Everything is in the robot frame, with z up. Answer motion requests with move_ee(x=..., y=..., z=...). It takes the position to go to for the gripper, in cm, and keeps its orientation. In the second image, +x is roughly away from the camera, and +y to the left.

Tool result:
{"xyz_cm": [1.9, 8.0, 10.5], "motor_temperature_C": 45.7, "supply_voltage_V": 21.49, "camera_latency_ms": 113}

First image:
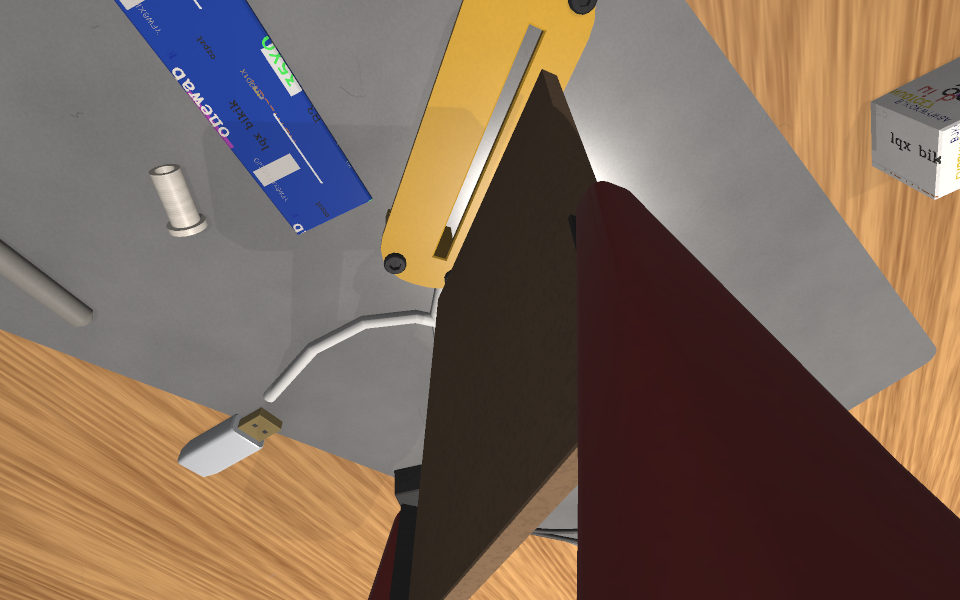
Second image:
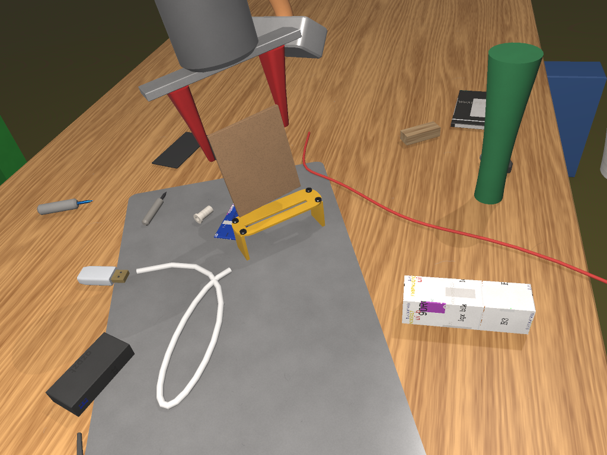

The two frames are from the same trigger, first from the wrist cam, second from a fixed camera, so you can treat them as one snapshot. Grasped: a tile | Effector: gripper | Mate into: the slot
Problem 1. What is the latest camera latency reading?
113 ms
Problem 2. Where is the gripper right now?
[1.9, 8.0, 10.5]
